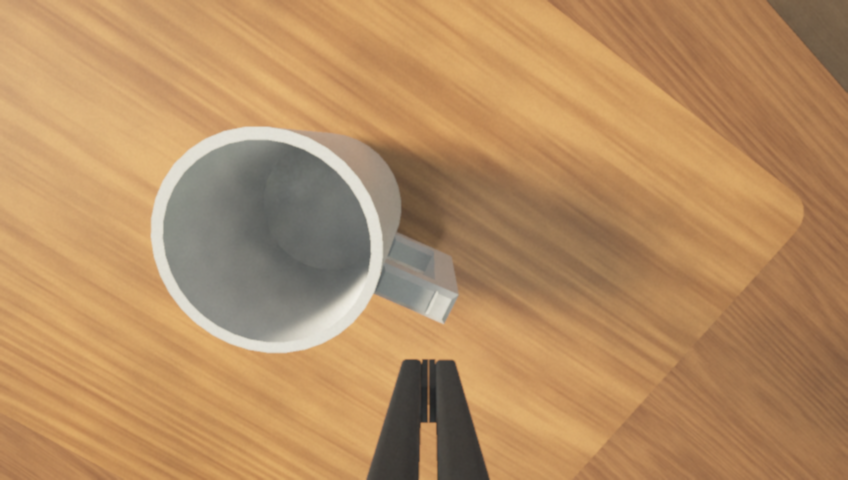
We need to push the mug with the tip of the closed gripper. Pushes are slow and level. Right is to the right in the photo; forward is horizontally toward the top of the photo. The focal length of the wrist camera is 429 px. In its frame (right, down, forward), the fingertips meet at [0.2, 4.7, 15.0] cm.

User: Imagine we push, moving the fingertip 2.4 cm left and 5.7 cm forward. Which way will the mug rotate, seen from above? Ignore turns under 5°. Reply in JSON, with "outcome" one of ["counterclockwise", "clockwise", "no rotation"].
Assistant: {"outcome": "counterclockwise"}

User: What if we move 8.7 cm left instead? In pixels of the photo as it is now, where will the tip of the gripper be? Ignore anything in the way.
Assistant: [180, 373]

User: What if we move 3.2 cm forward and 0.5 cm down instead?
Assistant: [428, 283]

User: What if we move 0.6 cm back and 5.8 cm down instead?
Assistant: [428, 323]

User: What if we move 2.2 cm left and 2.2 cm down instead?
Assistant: [374, 345]
